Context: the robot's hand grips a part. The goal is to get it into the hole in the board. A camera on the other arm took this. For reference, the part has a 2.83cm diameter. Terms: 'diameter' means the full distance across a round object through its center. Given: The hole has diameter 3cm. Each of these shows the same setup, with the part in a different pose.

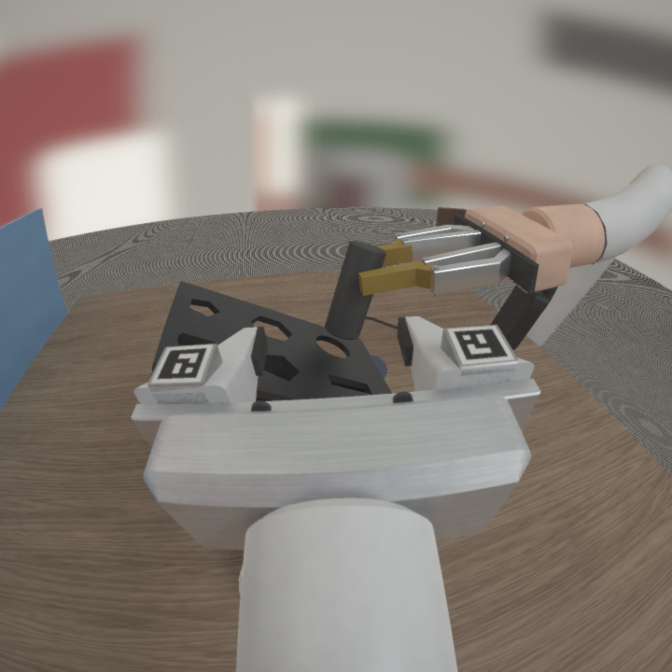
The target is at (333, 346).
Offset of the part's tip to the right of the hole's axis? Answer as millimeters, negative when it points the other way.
0.4

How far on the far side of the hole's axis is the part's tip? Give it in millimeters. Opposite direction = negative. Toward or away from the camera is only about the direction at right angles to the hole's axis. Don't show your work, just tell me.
2.3

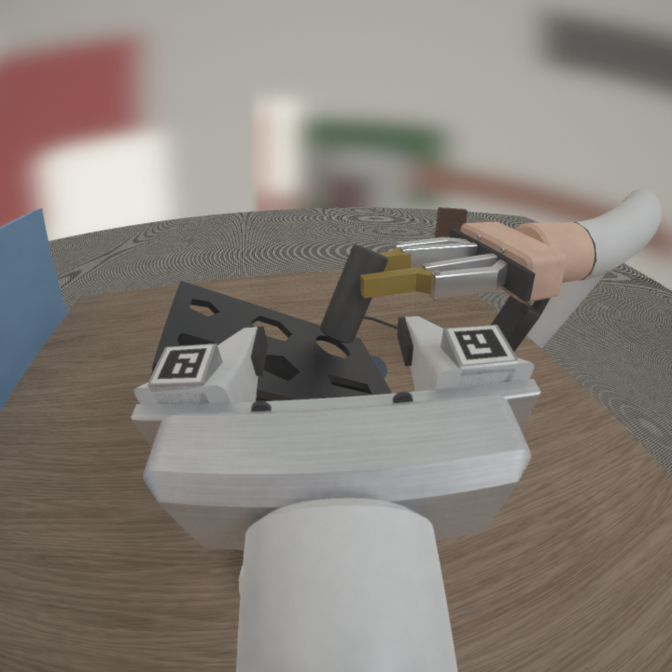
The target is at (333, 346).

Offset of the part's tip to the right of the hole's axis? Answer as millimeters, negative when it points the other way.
-2.2

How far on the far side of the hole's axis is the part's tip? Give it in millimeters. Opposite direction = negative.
-0.6

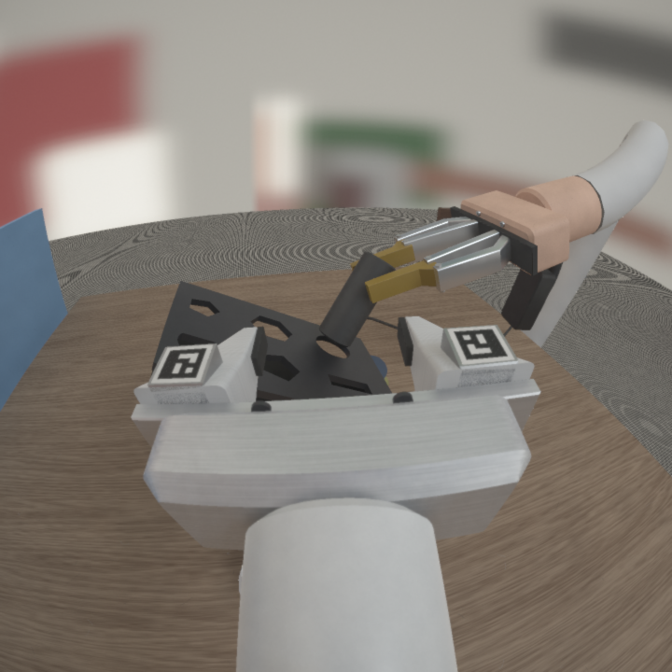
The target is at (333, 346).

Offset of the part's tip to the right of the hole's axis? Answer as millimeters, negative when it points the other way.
-2.8

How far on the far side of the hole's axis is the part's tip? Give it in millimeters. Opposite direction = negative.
-1.4

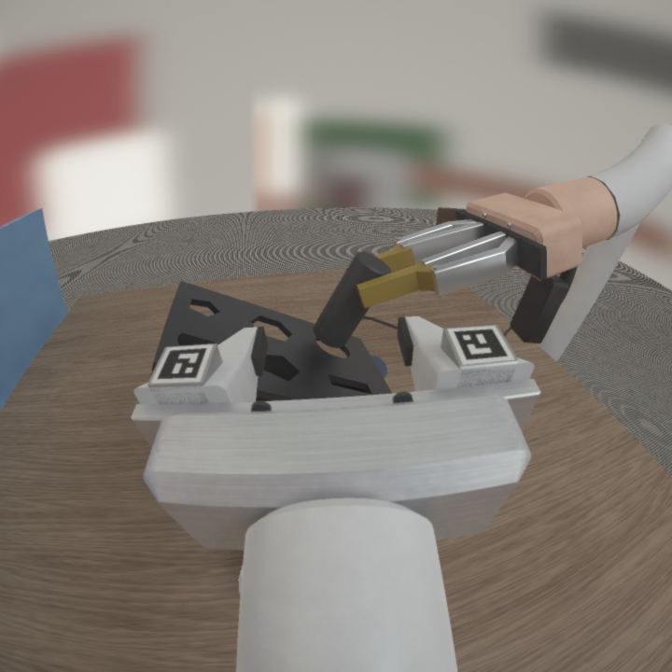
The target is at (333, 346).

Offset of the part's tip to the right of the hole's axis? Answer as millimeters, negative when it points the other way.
-6.8

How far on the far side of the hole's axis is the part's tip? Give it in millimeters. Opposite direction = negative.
-2.4

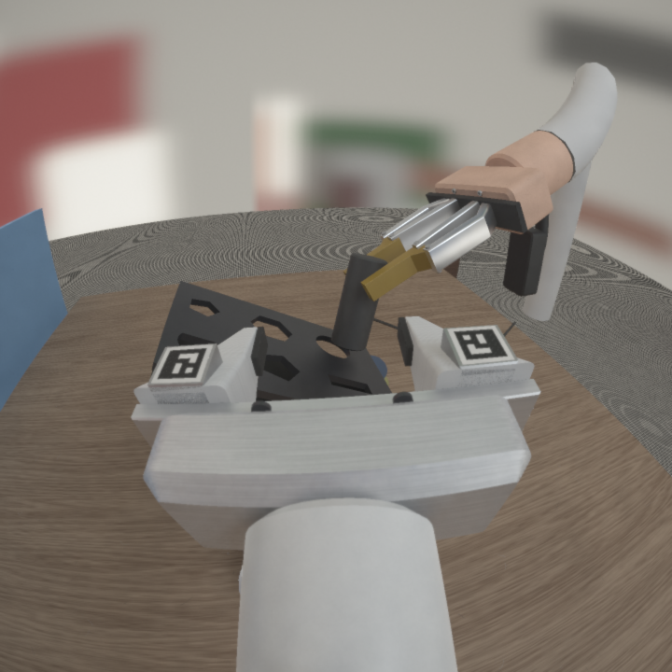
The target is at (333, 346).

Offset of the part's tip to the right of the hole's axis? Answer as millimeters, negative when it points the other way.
9.5

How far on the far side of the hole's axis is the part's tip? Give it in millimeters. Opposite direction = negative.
2.3

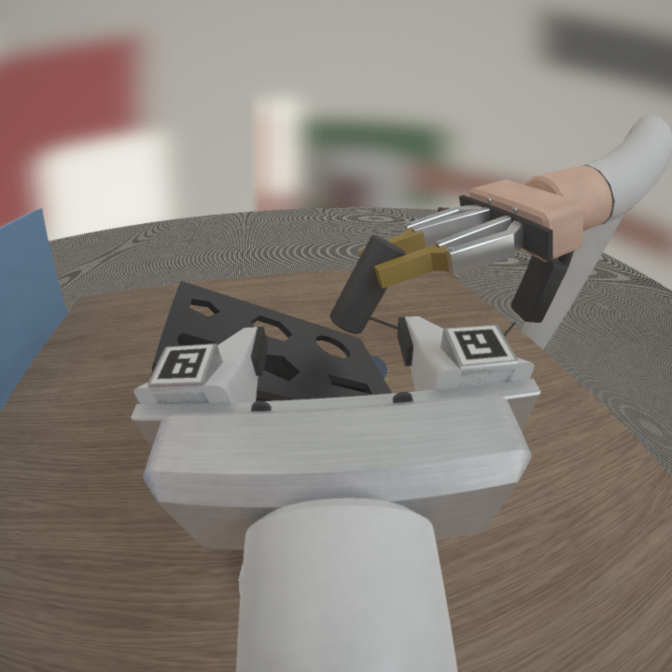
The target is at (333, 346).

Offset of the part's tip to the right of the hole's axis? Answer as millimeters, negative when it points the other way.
0.0

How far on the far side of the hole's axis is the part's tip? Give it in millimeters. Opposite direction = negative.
0.0

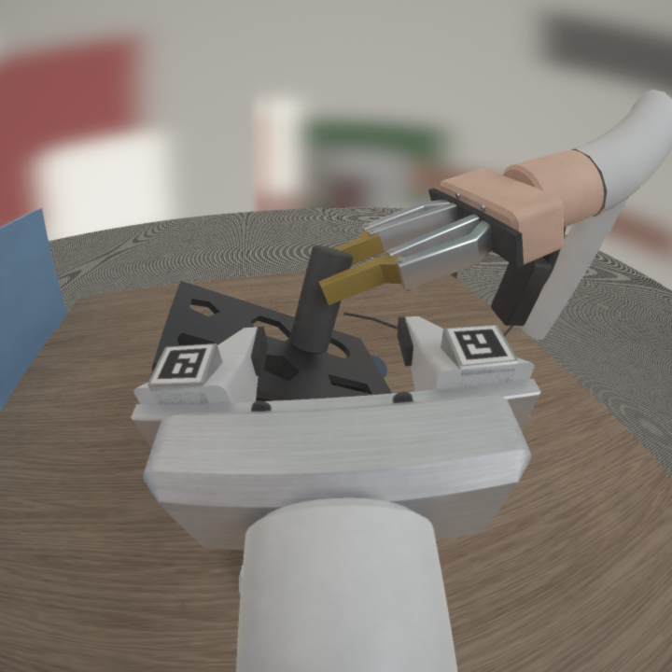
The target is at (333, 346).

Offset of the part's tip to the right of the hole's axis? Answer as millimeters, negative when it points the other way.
-16.8

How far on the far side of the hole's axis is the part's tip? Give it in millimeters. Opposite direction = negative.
-26.7

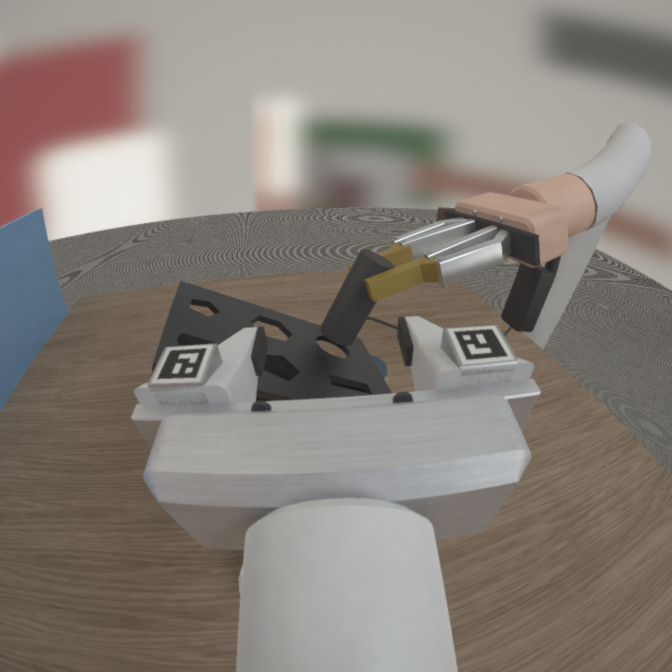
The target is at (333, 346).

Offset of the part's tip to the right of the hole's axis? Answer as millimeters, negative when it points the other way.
-2.1

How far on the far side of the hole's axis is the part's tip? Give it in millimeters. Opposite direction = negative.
0.7
